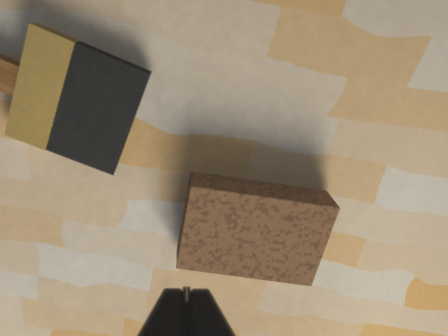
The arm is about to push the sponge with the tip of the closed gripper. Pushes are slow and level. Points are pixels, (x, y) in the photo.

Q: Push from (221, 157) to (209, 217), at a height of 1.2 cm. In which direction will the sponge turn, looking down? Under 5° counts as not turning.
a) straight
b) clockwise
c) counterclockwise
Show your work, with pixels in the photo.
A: In the photo, it goes mostly down.
The center of mass is at (251, 229).
The push's line passes left of the center of mass.
Pushing down, left of the center of mass, turns it counterclockwise.
Answer: c
